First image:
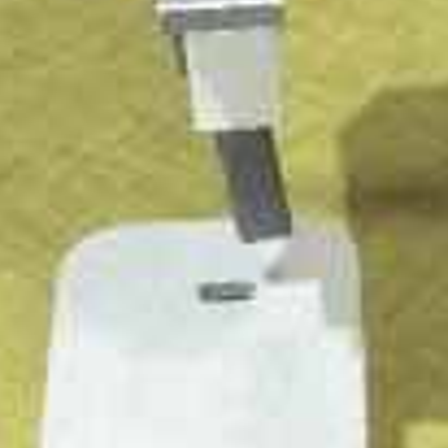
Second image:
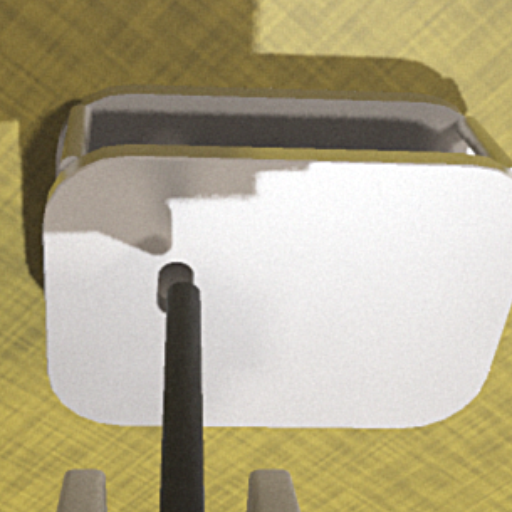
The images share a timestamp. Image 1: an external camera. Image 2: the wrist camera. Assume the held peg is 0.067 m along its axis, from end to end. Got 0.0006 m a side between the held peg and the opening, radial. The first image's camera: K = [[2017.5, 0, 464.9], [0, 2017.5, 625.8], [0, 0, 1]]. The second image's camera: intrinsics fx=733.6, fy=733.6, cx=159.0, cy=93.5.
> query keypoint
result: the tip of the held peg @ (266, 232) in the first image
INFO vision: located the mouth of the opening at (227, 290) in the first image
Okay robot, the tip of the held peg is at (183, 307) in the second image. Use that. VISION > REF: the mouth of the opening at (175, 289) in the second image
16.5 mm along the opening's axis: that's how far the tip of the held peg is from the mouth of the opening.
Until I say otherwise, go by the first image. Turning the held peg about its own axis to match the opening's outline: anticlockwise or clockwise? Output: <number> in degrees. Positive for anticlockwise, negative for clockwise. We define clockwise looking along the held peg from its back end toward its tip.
-3
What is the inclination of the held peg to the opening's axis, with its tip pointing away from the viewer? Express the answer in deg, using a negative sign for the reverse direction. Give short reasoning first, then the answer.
Tip at (266, 232)
20 mm back along its center line: (248, 158)
If it were straight, that would be at (257, 160)
The difference has a component of 3.8 px away from the viewer
At about 2.89 px/mm, that's 3.8 / 2.89 = 1.3 mm
Its back end leans asin(1.3 / 20) = 4° that way, so its tip points toward the viewer
So: -4
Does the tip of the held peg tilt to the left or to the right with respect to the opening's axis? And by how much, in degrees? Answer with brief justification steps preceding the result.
Tip at (266, 232)
20 mm back along its center line: (248, 158)
If it were straight, that would be at (257, 160)
The difference has a component of 8.3 px to the left
At about 4.63 px/mm, that's 8.3 / 4.63 = 1.8 mm
Its back end leans asin(1.8 / 20) = 5° that way, so its tip points to the right
So: right, 5°
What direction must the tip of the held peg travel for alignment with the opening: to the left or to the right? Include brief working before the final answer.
Tip at (266, 232), opening at (227, 290)
Gap along the axis ≈ 16.5 mm
Pushed straight in, it lands at (272, 288)
Its miss has a component of 45.4 px to the right
Scale that way ≈ 4.35 px/mm
Offset = 45.4 / 4.35 = 10.4 mm
So: left
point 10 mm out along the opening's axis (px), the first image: (222, 257)
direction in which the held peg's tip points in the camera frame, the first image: [0.12, 0.67, 0.74]
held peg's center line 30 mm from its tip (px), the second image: (181, 474)
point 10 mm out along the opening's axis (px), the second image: (177, 325)
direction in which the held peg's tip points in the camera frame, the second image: [0.03, -0.53, 0.85]
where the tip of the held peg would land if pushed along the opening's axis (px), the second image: (178, 247)
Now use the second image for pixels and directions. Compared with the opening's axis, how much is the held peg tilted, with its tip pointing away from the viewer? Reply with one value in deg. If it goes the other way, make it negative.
-5
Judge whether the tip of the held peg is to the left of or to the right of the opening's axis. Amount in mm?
right, 1.3 mm
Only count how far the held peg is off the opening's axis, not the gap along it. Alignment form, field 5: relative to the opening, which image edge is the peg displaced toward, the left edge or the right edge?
Right edge
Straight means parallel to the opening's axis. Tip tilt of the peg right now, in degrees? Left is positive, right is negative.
-4°
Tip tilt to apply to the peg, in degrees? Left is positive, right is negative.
+4°
